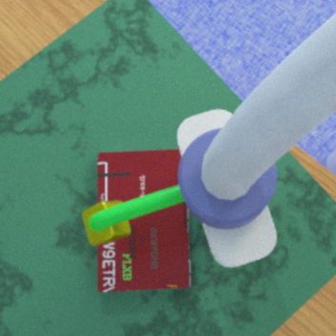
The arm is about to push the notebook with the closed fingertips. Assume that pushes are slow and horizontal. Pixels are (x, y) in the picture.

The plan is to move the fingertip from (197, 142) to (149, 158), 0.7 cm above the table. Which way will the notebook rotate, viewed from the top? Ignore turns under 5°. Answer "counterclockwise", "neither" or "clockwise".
counterclockwise
